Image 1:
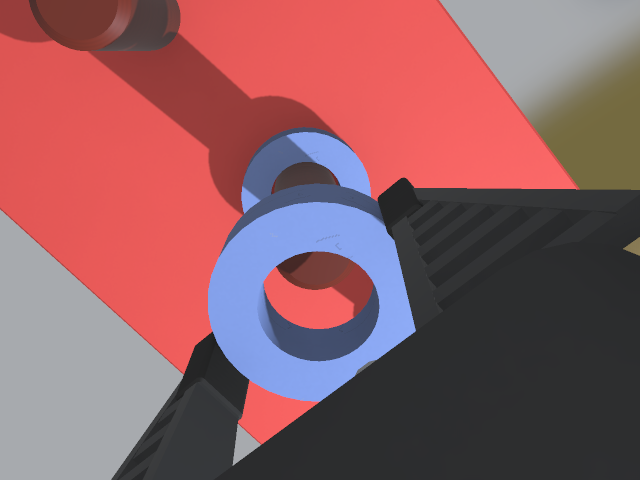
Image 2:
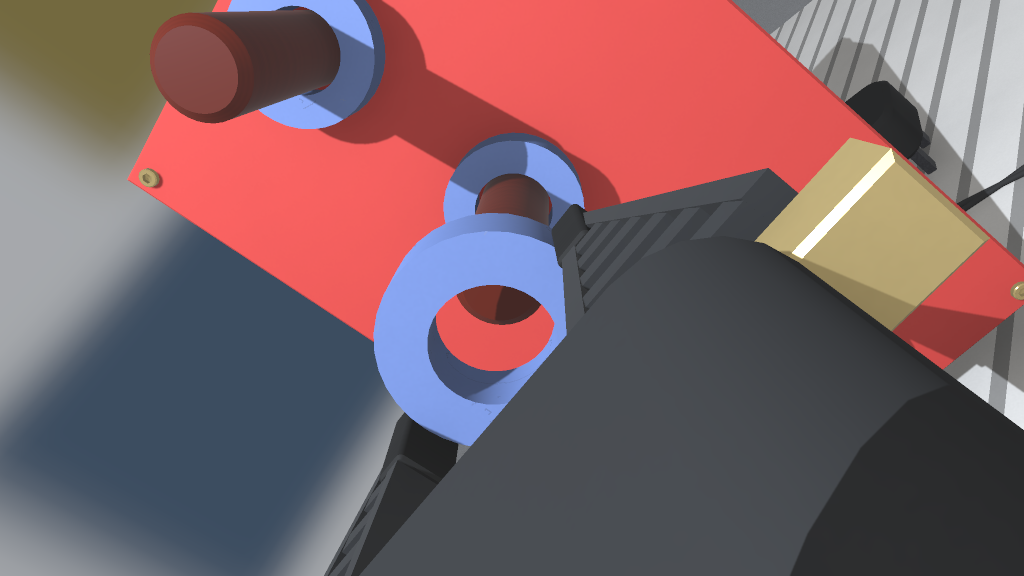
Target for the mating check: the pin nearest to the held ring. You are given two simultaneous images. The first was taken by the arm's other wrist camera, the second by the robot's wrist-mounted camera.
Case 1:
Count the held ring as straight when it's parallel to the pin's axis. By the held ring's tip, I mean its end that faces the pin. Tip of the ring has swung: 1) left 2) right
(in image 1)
2

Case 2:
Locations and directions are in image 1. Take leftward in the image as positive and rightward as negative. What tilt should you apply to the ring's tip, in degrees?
4°

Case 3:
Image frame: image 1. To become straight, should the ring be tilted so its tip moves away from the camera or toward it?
It should be tilted so its tip moves away from the camera.
